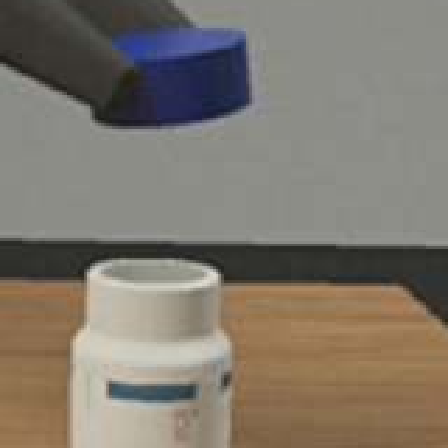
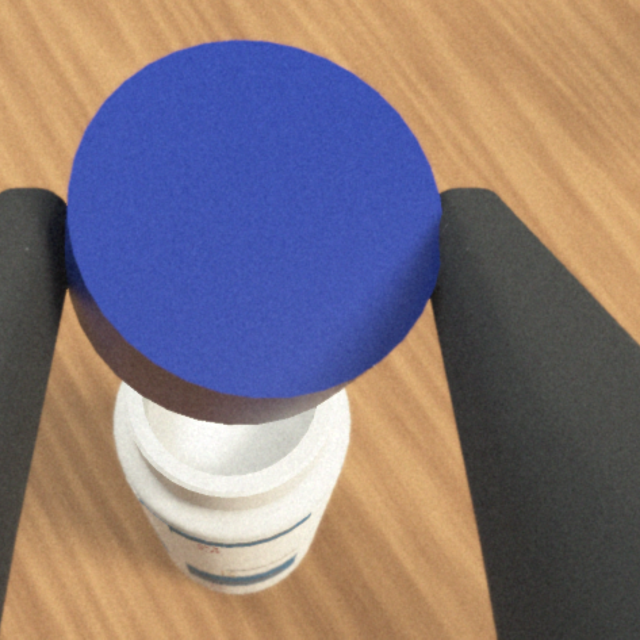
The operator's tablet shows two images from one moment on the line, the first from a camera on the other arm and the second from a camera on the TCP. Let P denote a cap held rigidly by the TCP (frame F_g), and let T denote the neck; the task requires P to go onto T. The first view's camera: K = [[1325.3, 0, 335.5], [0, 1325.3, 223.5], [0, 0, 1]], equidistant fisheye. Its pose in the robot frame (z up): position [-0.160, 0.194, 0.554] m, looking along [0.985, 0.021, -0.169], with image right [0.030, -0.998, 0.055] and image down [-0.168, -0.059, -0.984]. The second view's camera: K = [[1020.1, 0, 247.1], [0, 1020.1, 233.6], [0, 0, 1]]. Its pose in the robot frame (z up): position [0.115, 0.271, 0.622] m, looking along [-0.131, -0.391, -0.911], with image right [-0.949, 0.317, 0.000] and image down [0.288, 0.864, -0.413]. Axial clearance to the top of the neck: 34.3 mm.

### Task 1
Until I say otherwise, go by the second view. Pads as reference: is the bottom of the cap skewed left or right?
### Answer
left
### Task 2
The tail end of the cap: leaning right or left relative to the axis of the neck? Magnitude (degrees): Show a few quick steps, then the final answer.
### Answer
Bottom at (234, 257)
10 mm back along its center line: (253, 222)
If it were straight, that would be at (233, 213)
The difference has a component of 20.2 px right
At about 11.23 px/mm, that's 20.2 / 11.23 = 1.8 mm
Its tail end leans asin(1.8 / 10) = 10° that way, so its bottom points left
Answer: right, 10°
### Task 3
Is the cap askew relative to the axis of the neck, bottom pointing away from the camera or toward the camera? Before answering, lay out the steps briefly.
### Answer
Bottom at (234, 257)
10 mm back along its center line: (253, 222)
If it were straight, that would be at (233, 213)
The difference has a component of 8.3 px toward the camera
At about 10.16 px/mm, that's 8.3 / 10.16 = 0.8 mm
Its tail end leans asin(0.8 / 10) = 5° that way, so its bottom points away from the camera
Answer: away
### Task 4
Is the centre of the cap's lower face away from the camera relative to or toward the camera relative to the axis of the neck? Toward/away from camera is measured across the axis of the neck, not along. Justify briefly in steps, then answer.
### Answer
The second view: bottom at (234, 257), neck at (230, 386)
The first view: bottom at (171, 108), neck at (154, 272)
Let g be the gap along the axis, d the offset away from the second view's camera, and s the offset to the right in the second view
s ≈ 1.1 mm
In the second view it looks 12.5 mm out along the axis: 0.27 g + 0.96 d - 0.01 s = 12.5
In the first view it looks 33.1 mm out along the axis: 0.98 g - 0.09 d - 0.19 s = 33.1
Solving: g = 34.3 mm, d = 3.4 mm
Answer: away
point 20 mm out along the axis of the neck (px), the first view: (157, 177)
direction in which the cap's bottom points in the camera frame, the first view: [0.08, 0.95, 0.31]
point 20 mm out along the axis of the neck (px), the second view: (227, 336)
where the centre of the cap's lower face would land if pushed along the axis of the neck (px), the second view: (237, 362)
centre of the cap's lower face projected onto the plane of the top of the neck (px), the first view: (166, 275)
